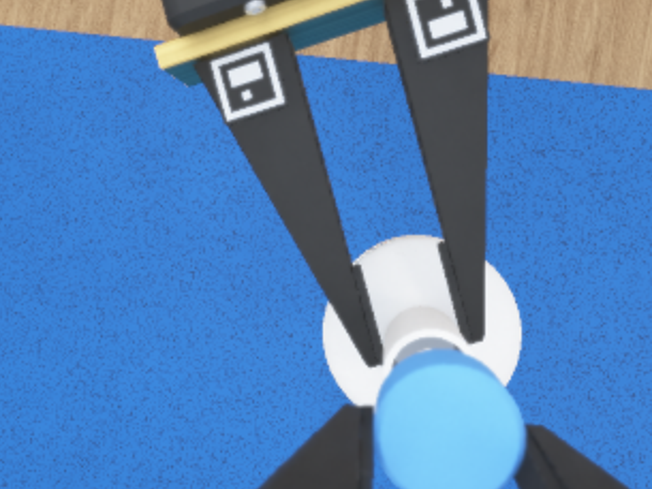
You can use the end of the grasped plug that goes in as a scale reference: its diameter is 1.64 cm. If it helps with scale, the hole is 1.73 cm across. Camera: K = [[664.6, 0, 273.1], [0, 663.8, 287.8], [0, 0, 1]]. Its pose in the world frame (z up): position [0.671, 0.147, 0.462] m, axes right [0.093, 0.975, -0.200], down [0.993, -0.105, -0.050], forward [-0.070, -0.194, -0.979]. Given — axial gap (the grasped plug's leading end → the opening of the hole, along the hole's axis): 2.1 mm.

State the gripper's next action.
It's lined up and straight, so guide it straight in.
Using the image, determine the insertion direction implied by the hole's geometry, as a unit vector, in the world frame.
[-0.15, -0.02, -0.99]
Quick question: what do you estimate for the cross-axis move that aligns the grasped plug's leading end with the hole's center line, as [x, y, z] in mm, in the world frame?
[0.0, 0.0, 0.0]
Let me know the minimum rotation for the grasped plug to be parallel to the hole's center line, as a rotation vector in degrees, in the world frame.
[0, 0, 0]
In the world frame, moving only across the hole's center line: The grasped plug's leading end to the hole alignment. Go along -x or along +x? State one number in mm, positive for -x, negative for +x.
0
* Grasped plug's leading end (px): (431, 378)
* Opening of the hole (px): (430, 375)
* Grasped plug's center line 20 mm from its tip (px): (438, 404)
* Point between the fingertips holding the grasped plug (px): (439, 432)
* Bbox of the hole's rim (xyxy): [390, 336, 472, 414]
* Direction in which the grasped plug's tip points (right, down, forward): [0.17, -0.10, 0.98]
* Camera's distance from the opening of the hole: 14.8 cm
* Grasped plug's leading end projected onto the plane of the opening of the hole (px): (431, 375)
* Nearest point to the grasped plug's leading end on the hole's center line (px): (431, 378)
